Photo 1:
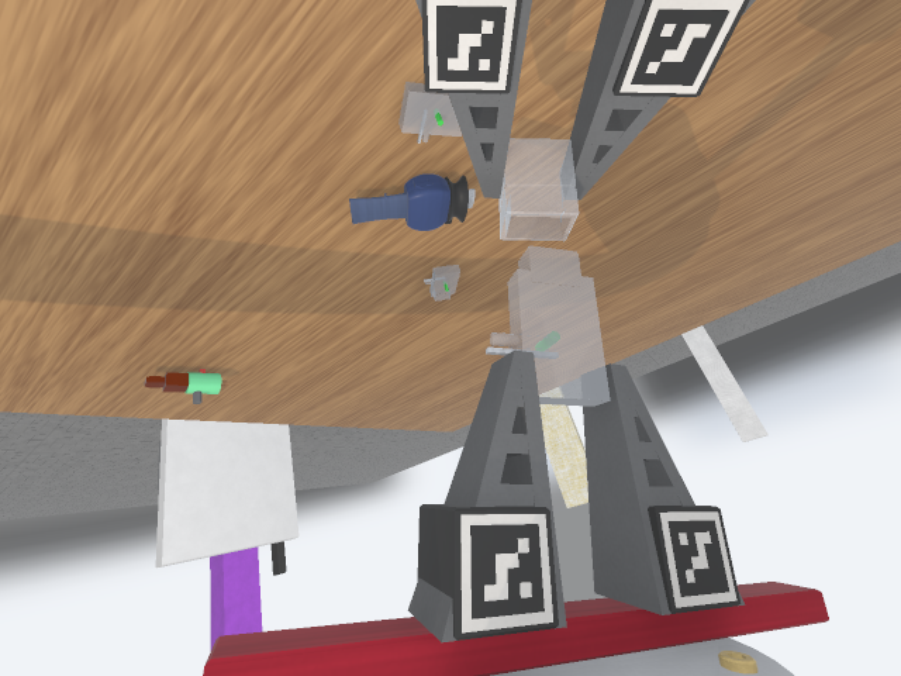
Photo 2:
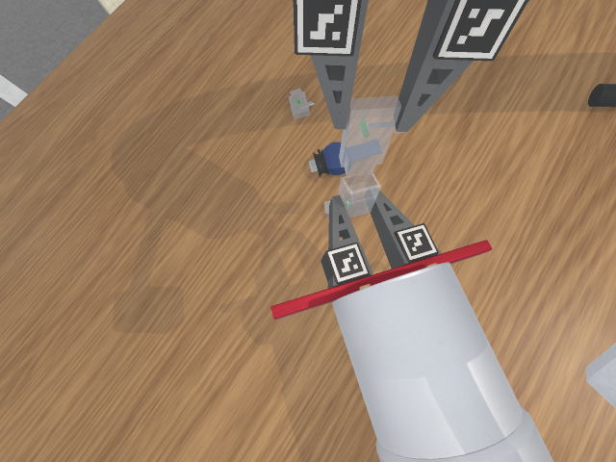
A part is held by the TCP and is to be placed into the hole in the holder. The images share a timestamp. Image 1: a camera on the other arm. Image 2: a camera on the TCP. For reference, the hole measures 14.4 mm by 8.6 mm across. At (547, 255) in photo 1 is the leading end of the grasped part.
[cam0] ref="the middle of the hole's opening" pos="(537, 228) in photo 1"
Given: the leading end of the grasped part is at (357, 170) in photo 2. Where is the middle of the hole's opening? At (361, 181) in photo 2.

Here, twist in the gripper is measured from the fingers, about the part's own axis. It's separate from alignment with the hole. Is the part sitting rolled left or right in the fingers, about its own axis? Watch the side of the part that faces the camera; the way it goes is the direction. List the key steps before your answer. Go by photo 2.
Across its tip, its midline runs from (345, 171) to (370, 169)
Square in the fingers, that would run from (345, 170) to (370, 171)
So it's rolled about 10° right
Answer: right

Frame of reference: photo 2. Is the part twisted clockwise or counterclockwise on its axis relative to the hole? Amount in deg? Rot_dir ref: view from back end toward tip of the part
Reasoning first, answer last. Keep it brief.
Across its tip, its midline runs from (345, 171) to (370, 169)
Matched to the hole, that would run from (346, 173) to (369, 167)
So it's rolled about 12° clockwise
Answer: 12 deg clockwise
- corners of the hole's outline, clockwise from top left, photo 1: (511, 216), (571, 217), (562, 239), (505, 237)
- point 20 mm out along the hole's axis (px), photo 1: (542, 300)
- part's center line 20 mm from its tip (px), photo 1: (554, 331)
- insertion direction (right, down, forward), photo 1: [0.03, -0.93, 0.36]
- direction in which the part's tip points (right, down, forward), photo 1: [0.01, -0.93, 0.36]
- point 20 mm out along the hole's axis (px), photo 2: (370, 151)
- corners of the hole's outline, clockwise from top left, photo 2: (344, 178), (370, 172), (377, 184), (351, 191)
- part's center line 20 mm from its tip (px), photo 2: (366, 137)
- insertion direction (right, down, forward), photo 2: [-0.02, 0.51, 0.86]
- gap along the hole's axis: 6.8 mm
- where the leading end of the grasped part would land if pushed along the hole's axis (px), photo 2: (355, 180)
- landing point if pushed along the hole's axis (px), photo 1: (545, 232)

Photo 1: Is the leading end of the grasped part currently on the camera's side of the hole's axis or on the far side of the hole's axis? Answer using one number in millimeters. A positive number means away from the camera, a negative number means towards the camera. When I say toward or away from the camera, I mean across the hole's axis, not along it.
+2.2

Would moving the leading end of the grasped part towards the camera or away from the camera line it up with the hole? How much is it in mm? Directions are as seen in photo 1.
2.2 mm towards

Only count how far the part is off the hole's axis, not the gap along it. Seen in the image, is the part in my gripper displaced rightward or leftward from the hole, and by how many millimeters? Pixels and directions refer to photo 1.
Rightward, 1.9 mm

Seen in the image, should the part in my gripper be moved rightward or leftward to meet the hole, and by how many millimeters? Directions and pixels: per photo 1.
Leftward, 1.9 mm
